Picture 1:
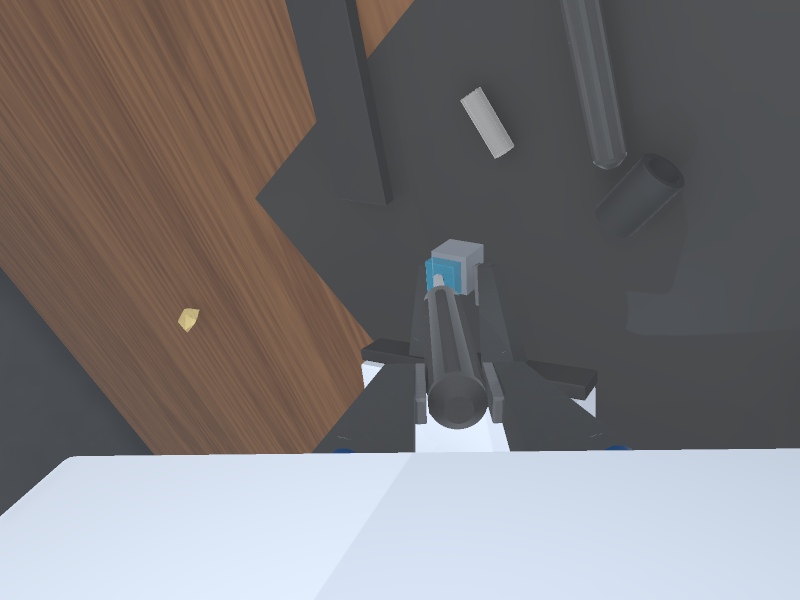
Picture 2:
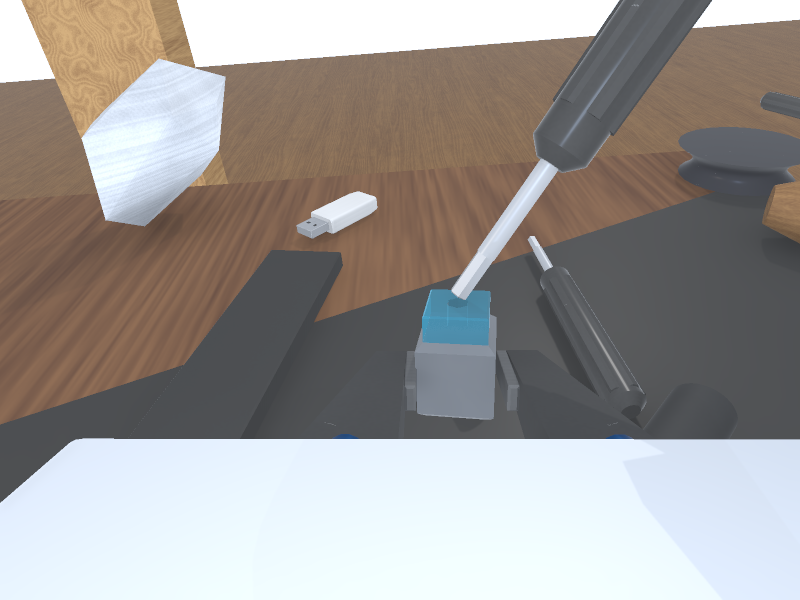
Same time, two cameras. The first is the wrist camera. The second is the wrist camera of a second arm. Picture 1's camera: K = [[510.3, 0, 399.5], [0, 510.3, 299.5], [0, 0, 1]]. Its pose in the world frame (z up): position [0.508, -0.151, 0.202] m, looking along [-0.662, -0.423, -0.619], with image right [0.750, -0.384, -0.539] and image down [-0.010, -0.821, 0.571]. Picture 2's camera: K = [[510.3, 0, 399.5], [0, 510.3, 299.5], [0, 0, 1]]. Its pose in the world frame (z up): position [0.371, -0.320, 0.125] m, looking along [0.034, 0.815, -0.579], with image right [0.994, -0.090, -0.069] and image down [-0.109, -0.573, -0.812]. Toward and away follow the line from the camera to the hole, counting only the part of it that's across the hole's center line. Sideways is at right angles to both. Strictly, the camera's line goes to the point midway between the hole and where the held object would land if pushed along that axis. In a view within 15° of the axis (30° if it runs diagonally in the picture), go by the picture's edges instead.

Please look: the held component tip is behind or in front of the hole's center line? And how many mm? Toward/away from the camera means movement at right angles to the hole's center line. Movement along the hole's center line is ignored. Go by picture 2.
1.4 mm behind

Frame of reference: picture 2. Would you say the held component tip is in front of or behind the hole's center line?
behind

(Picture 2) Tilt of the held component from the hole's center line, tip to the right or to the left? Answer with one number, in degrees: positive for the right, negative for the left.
-34

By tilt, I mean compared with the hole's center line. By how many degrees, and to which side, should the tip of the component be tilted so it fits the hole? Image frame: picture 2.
34° to the right

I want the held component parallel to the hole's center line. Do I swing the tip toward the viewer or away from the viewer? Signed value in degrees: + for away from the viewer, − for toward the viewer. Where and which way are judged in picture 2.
+11

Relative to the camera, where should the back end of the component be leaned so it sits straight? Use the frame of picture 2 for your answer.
Toward the camera
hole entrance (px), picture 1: [439, 280]
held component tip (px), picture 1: [437, 278]
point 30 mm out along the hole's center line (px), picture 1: [396, 313]
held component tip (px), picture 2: [457, 295]
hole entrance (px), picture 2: [457, 302]
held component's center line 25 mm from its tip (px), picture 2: [530, 191]
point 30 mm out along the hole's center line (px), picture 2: [457, 153]
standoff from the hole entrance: 1.1 mm
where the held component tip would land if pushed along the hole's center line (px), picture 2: [457, 299]
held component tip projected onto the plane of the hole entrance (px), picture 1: [439, 277]

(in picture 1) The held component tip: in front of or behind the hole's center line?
in front

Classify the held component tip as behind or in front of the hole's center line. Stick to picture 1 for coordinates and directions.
in front
